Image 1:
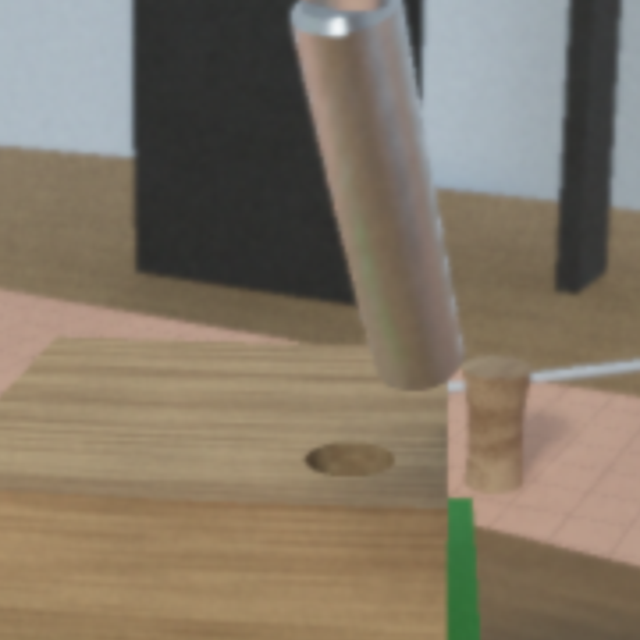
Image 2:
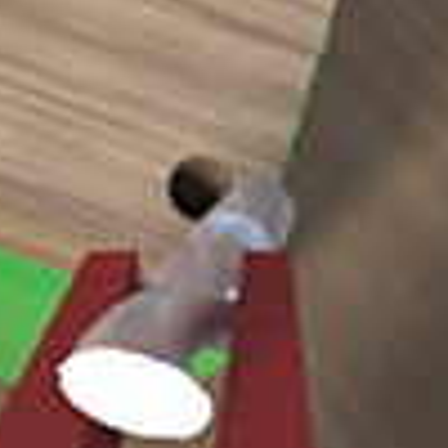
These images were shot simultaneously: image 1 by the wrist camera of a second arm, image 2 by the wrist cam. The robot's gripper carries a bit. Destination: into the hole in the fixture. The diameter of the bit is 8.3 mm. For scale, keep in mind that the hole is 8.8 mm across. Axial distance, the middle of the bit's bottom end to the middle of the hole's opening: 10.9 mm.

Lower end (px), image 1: (420, 365)
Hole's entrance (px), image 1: (349, 459)
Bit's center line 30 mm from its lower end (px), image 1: (361, 82)
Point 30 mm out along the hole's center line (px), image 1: (350, 149)
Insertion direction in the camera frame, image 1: [-0.05, 0.96, 0.26]
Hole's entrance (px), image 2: (200, 188)
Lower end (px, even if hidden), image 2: (260, 211)
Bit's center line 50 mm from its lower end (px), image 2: (210, 284)
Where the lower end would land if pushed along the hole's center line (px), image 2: (241, 233)
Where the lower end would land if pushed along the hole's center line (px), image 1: (419, 475)

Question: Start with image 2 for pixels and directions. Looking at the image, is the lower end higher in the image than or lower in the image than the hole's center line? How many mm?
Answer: Lower, 5.3 mm

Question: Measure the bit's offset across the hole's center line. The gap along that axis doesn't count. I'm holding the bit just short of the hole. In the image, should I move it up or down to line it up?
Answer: up

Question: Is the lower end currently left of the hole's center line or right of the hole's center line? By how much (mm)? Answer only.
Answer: Right, 5.6 mm

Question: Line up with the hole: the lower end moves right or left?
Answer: Left

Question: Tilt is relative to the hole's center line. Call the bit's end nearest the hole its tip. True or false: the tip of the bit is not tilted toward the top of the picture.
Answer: False

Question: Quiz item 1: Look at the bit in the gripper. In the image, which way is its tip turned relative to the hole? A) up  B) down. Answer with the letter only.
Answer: A

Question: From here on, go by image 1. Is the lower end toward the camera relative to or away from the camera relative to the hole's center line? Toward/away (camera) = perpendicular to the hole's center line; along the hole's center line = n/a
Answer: Toward

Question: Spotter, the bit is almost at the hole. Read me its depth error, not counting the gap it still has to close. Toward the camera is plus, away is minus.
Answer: +3.9 mm
